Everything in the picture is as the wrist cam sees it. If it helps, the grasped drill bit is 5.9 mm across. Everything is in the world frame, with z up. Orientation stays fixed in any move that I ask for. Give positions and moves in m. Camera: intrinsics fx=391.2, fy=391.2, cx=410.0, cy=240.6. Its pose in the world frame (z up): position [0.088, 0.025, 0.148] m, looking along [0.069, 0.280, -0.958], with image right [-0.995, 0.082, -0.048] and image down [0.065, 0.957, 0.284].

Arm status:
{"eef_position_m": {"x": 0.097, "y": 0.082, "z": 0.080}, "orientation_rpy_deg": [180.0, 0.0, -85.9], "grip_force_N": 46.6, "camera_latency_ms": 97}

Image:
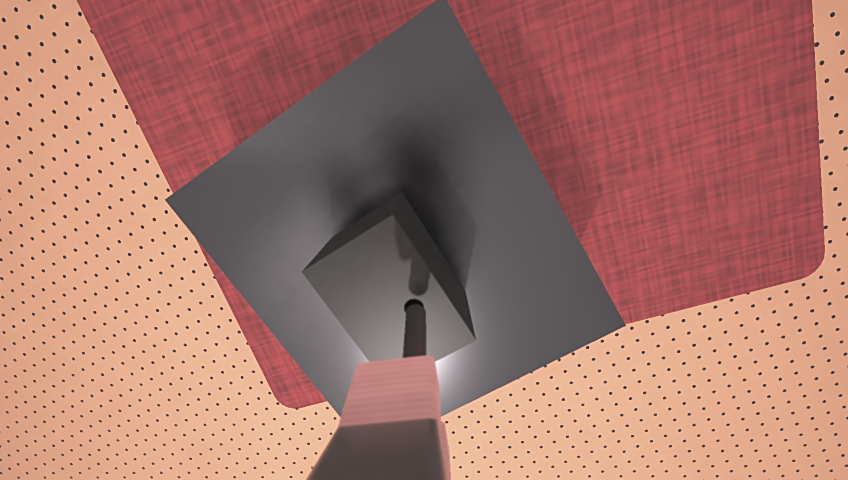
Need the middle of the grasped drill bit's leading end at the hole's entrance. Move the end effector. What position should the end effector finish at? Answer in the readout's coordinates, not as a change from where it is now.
{"x": 0.098, "y": 0.084, "z": 0.073}

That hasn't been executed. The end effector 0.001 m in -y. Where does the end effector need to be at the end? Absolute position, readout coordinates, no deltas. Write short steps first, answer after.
Now at {"x": 0.097, "y": 0.082, "z": 0.080}
Move by {"x": 0.000, "y": -0.001, "z": 0.000}
x: 0.097 + 0.000 = 0.097
y: 0.082 - 0.001 = 0.081
z: 0.080 + 0.000 = 0.080
Final answer: {"x": 0.097, "y": 0.081, "z": 0.080}
